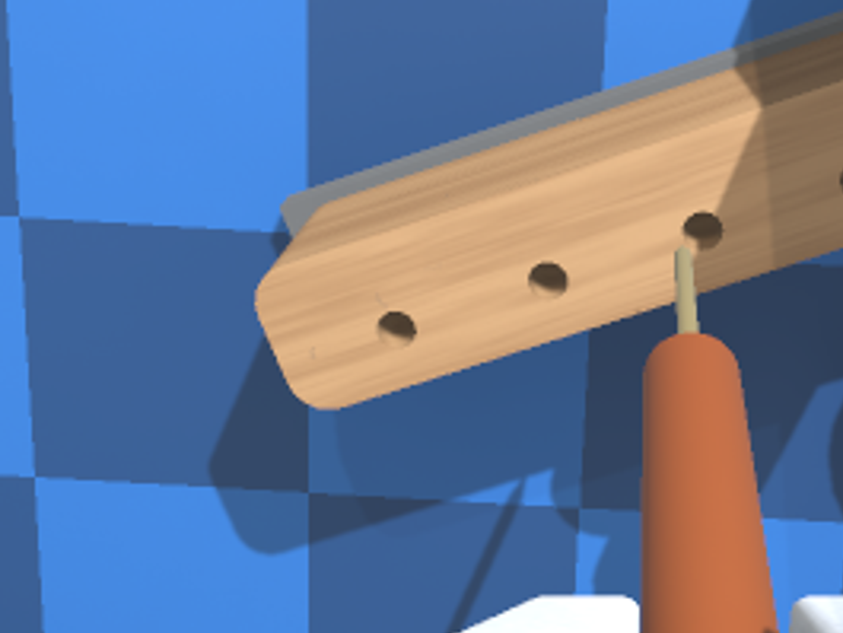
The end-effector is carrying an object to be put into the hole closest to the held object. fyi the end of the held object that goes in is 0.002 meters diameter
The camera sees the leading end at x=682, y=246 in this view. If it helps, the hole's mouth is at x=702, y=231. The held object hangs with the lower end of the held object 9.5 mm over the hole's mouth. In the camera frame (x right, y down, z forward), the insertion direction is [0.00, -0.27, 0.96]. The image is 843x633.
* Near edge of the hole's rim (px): x=701, y=211
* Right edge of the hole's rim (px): x=722, y=229
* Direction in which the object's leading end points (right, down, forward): [0.00, -0.27, 0.96]
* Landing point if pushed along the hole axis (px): x=680, y=221
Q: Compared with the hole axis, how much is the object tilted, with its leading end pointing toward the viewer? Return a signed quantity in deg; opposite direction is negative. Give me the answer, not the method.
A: 0
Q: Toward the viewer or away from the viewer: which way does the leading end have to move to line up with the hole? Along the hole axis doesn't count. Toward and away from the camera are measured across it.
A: Away
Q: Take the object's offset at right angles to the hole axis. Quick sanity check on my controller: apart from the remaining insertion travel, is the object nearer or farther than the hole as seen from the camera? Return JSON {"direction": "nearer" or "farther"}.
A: {"direction": "nearer"}
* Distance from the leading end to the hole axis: 3.0 mm
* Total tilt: 0°
